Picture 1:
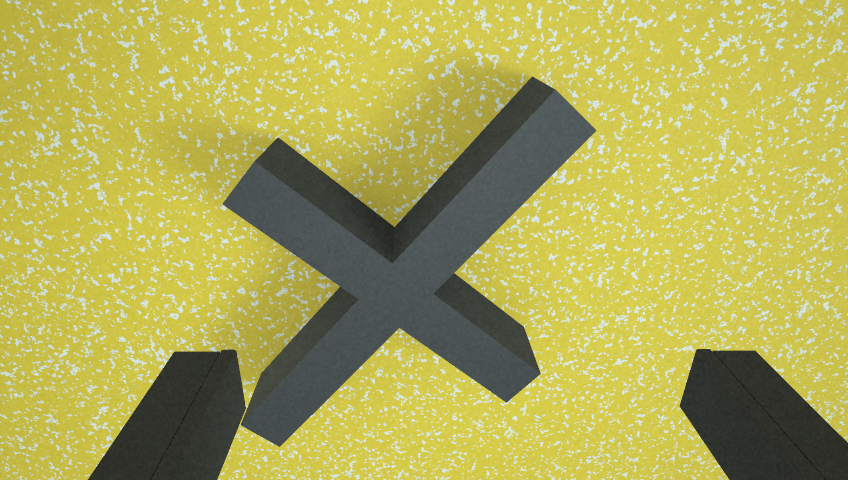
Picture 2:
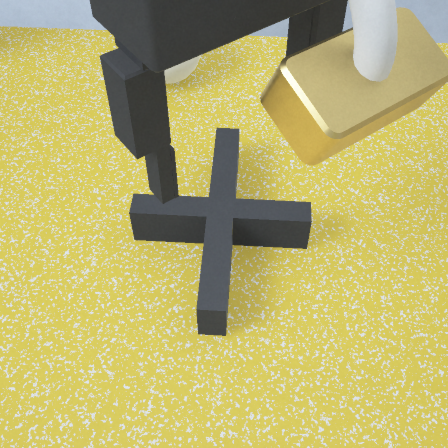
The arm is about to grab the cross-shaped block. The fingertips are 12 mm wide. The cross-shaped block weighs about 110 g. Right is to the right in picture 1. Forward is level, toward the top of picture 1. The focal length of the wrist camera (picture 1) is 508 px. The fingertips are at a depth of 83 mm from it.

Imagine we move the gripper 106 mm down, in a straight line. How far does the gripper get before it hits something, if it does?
About 75 mm
